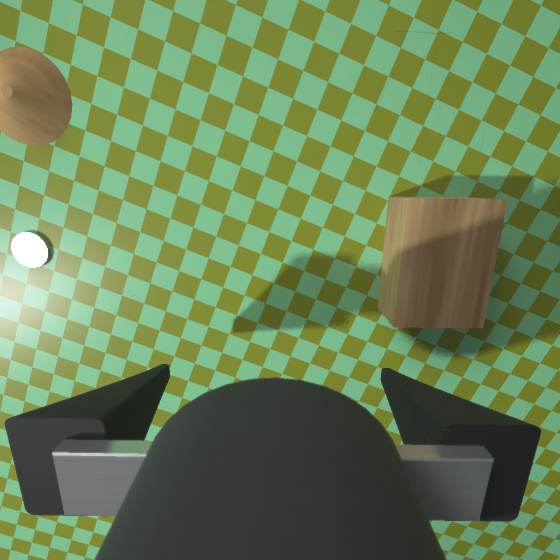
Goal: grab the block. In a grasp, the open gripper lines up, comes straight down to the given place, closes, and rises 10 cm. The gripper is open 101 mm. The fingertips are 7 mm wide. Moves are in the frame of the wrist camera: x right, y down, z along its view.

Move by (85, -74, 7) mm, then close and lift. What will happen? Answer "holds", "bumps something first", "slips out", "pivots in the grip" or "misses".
holds

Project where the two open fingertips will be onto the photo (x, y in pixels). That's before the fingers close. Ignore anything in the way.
(344, 219) and (545, 223)

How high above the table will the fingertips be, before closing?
2 mm

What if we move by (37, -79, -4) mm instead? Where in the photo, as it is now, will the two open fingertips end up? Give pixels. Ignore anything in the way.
(246, 201) and (462, 206)

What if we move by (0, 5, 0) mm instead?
(169, 380) and (381, 383)
